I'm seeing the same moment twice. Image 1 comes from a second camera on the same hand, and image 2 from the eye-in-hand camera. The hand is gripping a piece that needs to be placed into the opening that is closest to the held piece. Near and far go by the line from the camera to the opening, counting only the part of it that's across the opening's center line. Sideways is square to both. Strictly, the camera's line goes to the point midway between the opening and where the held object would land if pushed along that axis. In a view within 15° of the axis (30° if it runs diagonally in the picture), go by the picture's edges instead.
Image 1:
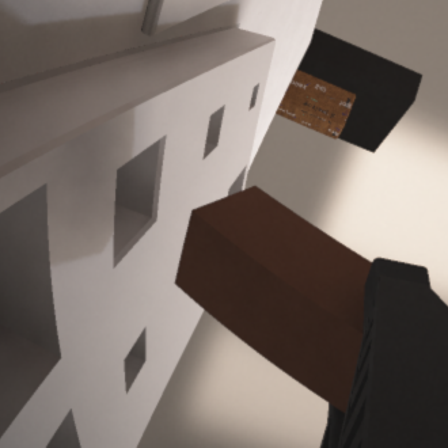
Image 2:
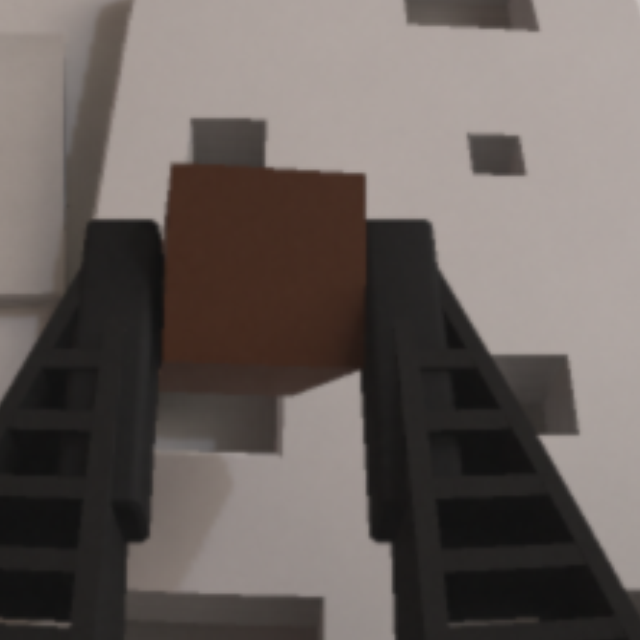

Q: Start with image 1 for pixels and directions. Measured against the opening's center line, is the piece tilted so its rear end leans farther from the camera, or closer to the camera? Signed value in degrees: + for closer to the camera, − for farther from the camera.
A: 17

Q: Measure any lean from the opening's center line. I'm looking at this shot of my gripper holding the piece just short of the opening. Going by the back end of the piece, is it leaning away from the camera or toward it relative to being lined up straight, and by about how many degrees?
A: Toward the camera, 17°

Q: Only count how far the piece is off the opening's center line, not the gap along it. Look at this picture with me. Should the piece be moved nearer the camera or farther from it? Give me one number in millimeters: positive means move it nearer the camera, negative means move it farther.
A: +2.2 mm

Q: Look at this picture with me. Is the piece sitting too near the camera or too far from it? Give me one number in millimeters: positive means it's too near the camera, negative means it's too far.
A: -2.2 mm

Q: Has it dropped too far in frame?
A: Yes

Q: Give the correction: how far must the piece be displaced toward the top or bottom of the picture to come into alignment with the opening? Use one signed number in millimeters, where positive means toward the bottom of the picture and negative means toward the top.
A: -1.8 mm

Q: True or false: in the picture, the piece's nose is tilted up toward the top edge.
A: True

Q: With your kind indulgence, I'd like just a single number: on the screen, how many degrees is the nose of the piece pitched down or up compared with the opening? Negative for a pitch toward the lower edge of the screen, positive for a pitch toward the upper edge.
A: +19°
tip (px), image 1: (215, 233)
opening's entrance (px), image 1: (139, 199)
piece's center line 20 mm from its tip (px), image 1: (292, 292)
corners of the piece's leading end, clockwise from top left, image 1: (191, 209), (255, 185), (233, 252), (174, 283)
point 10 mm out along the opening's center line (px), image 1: (183, 214)
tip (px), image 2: (225, 325)
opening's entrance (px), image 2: (211, 389)
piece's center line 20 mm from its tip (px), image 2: (240, 304)
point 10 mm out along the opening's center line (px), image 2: (208, 356)
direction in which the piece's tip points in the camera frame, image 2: [-0.12, 0.19, 0.97]
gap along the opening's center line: 17.0 mm
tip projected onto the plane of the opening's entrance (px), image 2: (229, 384)
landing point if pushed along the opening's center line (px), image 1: (140, 208)
